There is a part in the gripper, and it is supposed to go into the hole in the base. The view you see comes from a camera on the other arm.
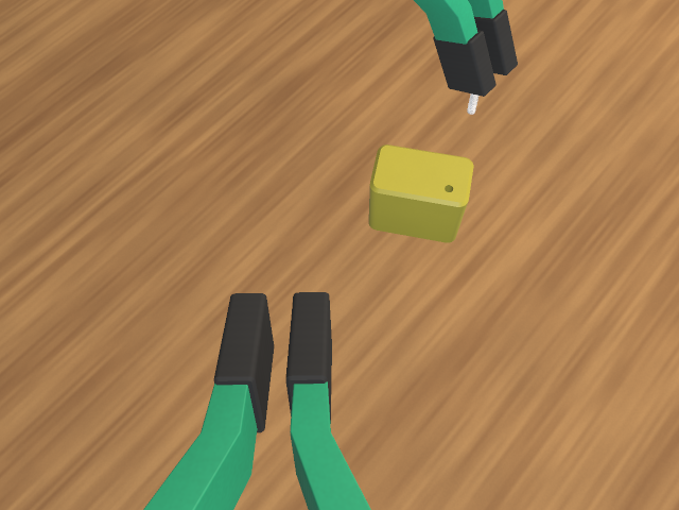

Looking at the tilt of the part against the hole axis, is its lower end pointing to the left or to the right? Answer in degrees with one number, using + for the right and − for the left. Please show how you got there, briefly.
Lower end at (471, 111)
10 mm back along its center line: (475, 91)
If it were straight, that would be at (476, 93)
The difference has a component of 1.2 px to the left
At about 2.93 px/mm, that's 1.2 / 2.93 = 0.4 mm
Its upper end leans asin(0.4 / 10) = 2° that way, so its lower end points to the right
=> 2
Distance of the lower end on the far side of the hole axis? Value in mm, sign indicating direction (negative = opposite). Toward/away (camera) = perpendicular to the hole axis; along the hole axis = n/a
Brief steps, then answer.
Lower end at (471, 111), hole at (448, 188)
Gap along the axis ≈ 57.6 mm
Pushed straight in, it lands at (448, 192)
Its miss has a component of 4.1 px nearer to the camera
Scale that way ≈ 1.92 px/mm
Offset = 4.1 / 1.92 = 2.1 mm
=> -2.1
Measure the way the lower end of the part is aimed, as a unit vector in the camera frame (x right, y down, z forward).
[0.05, 0.48, 0.88]
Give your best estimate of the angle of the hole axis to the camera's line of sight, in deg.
32
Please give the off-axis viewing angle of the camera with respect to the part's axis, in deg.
43
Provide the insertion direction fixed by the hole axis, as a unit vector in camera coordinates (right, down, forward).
[0.03, 0.41, 0.91]
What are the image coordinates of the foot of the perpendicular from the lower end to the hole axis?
(471, 106)
